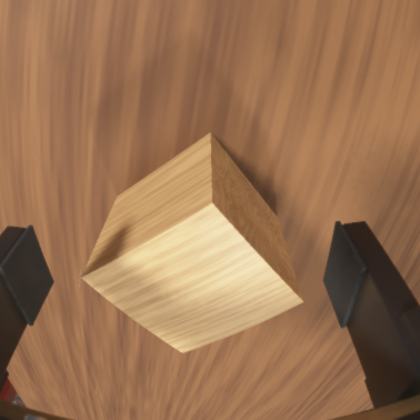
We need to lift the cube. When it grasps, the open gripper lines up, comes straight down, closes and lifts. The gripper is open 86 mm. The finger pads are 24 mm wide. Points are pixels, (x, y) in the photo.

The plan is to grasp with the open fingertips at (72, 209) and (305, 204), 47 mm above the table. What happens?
It slips out as the fingers close.
